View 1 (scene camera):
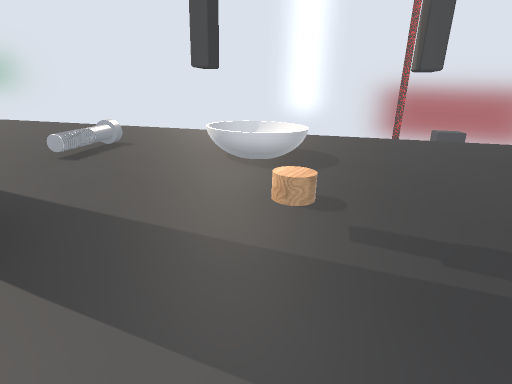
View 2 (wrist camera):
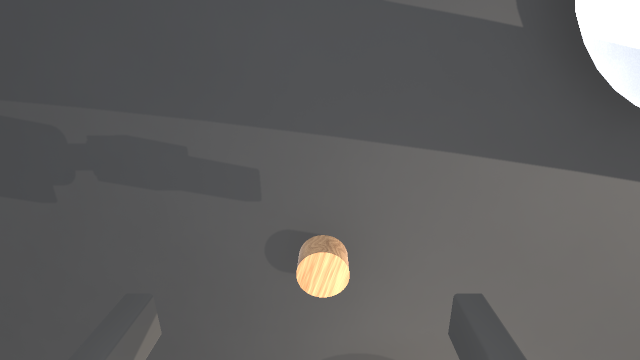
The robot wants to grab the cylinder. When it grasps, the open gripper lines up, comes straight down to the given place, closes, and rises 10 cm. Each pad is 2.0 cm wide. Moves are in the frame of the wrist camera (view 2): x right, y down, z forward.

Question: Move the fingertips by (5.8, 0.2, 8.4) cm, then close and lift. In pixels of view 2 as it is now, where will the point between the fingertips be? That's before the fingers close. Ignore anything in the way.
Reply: (402, 263)

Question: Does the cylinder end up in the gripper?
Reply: No
